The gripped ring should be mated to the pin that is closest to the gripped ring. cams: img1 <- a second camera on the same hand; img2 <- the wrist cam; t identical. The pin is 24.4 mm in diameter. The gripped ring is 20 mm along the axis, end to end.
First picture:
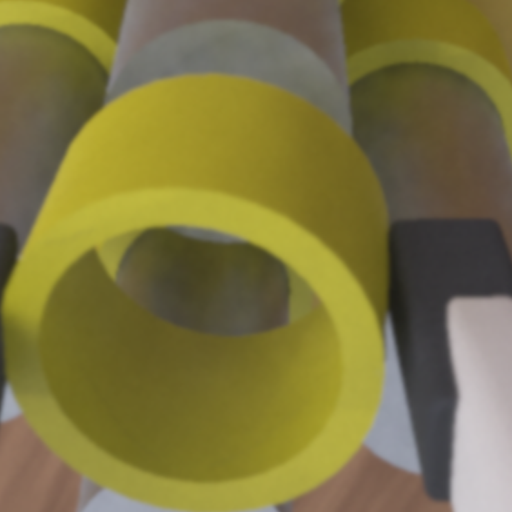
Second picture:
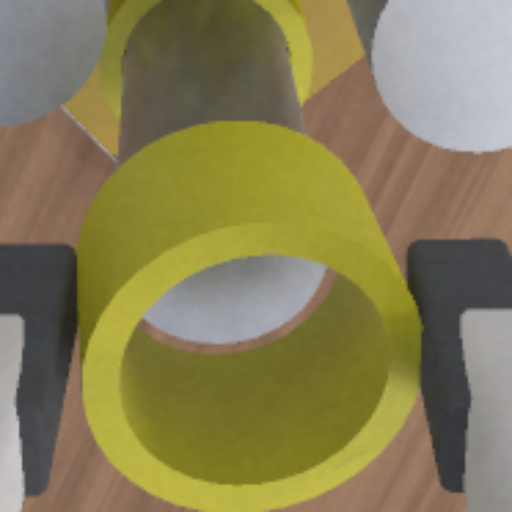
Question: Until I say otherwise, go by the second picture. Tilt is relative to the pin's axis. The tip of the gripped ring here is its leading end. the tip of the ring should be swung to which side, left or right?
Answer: right
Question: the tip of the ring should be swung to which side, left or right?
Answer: right
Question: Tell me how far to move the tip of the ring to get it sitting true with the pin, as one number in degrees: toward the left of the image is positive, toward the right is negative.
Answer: -5°
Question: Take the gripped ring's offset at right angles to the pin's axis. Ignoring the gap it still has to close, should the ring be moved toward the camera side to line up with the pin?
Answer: No
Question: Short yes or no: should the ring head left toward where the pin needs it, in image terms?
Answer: Yes
